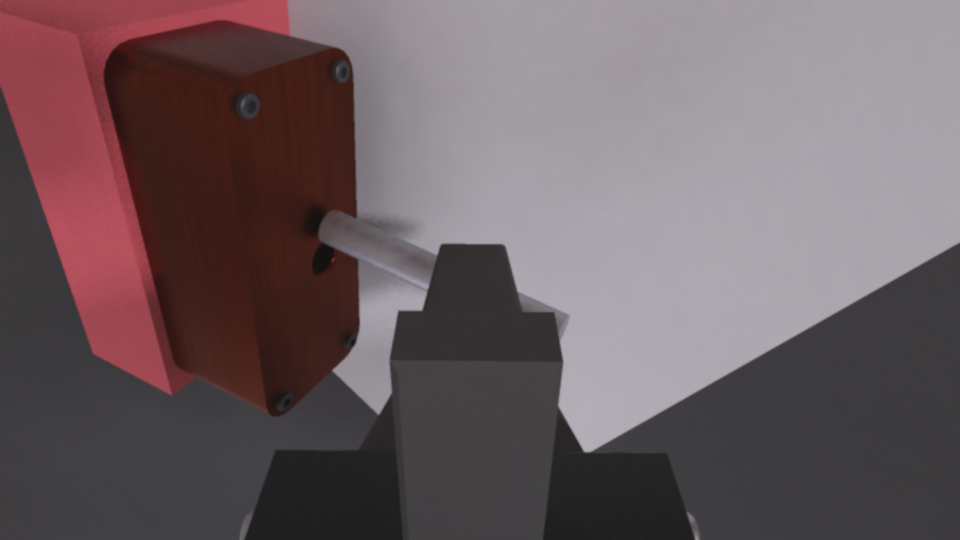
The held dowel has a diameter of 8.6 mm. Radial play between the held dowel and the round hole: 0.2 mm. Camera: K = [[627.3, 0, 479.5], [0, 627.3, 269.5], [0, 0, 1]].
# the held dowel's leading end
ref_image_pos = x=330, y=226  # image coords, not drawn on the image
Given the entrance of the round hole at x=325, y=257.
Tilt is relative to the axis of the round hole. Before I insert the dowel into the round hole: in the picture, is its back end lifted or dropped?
Dropped
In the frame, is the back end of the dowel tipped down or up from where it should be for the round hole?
down
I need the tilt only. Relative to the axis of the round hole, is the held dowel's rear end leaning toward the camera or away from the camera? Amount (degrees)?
Away, 3.3°
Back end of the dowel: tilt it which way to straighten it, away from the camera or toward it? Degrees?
Toward the camera, 3.3°
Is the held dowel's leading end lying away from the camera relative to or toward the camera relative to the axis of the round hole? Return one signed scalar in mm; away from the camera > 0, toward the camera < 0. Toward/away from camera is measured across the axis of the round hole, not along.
-6.7
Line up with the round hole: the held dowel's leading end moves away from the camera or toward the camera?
Away
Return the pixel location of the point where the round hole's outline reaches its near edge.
x=315, y=254
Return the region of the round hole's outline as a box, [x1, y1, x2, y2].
[313, 240, 336, 274]
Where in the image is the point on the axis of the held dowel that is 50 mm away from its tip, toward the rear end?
x=513, y=310
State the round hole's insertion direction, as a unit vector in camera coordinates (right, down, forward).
[-0.89, -0.32, 0.33]
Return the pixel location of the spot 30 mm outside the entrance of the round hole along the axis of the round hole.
x=427, y=297
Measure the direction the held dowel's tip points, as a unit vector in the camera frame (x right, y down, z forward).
[-0.88, -0.39, 0.28]
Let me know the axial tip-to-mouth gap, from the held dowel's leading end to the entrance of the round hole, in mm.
2.2 mm
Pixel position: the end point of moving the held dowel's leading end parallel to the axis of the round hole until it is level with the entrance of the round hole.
x=322, y=223
